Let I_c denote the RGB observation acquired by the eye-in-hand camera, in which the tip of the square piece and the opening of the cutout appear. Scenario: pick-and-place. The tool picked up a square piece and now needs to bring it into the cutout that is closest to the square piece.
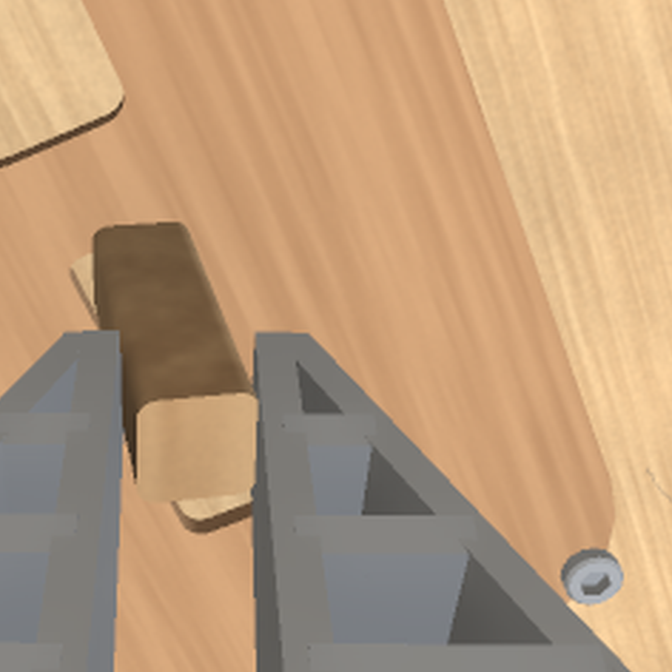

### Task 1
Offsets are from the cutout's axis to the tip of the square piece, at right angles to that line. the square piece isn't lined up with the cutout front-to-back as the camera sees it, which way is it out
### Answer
forward, toward the camera
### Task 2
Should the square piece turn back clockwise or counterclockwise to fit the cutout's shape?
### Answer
counterclockwise
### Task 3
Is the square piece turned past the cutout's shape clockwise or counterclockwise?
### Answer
clockwise
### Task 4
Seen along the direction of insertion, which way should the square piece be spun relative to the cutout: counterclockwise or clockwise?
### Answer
It should be spun counterclockwise.
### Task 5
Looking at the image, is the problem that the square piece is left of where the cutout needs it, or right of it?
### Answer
It's right of it.
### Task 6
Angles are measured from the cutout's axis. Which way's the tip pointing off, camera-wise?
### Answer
Toward the camera.
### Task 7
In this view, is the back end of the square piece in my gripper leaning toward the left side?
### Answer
No
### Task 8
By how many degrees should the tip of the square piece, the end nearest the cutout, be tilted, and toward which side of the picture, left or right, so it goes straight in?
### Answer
8° to the right
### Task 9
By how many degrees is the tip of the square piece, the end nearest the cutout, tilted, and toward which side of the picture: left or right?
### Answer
8° to the left
